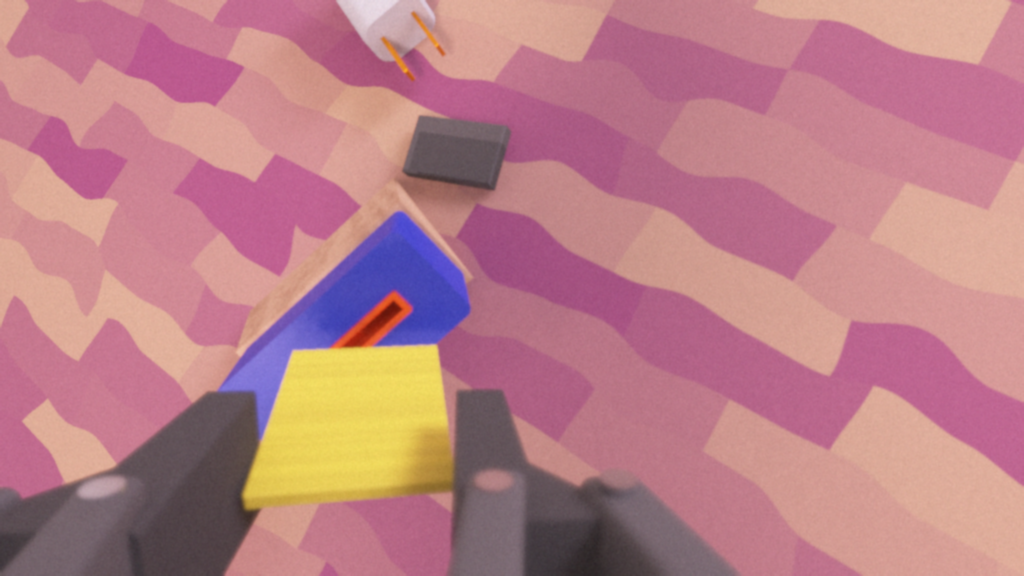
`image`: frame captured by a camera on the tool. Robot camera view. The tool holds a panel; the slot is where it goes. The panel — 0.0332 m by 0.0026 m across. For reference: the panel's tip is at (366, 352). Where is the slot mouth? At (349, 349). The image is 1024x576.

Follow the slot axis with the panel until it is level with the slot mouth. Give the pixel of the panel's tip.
(370, 336)

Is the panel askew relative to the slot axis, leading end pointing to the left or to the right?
Left

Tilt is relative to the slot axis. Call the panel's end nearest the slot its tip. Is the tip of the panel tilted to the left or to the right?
The tip is tilted to the left.

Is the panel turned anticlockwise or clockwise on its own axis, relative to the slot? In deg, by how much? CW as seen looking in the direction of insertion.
42.9 deg clockwise

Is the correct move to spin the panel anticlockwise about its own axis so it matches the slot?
Yes

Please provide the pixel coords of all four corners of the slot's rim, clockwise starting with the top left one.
(296, 387), (393, 300), (403, 310), (306, 396)

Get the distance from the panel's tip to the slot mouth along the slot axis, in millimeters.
10.2

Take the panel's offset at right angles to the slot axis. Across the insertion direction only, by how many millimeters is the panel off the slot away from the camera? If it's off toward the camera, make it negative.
-4.7 mm

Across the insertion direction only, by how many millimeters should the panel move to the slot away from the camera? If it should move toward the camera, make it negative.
+4.7 mm

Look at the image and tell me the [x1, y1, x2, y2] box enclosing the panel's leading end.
[293, 344, 436, 360]

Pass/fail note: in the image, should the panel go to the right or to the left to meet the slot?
To the left

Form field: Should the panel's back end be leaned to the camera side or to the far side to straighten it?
The back end should be leaned 2.7° to the camera side.

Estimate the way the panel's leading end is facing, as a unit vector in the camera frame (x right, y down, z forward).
[-0.17, -0.35, 0.92]

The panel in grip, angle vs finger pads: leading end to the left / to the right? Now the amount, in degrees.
6.0 deg left

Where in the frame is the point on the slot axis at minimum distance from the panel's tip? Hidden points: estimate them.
(344, 365)

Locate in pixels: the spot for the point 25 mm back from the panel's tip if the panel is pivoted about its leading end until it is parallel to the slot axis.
(355, 401)
